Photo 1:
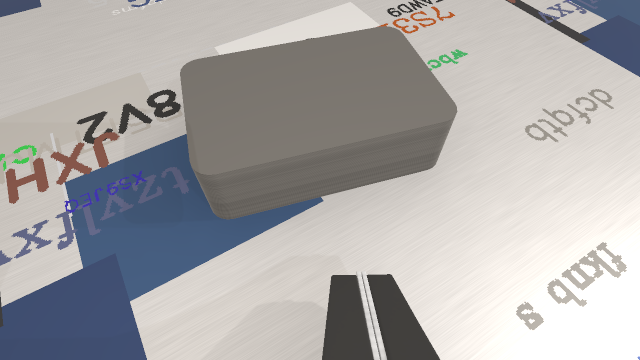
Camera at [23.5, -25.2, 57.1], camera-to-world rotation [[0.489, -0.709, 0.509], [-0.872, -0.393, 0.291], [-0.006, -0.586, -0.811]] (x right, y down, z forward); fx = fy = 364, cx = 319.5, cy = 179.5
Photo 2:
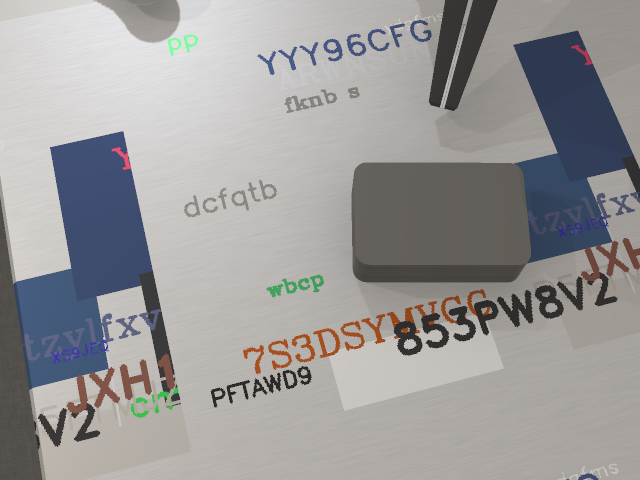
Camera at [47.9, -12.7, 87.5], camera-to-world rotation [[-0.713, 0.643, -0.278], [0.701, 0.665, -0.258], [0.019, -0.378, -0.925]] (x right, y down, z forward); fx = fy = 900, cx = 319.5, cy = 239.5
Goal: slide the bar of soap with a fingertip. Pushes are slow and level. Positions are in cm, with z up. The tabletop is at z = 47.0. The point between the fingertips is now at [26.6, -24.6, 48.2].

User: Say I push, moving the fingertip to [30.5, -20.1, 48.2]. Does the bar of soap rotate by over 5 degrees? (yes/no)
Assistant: yes
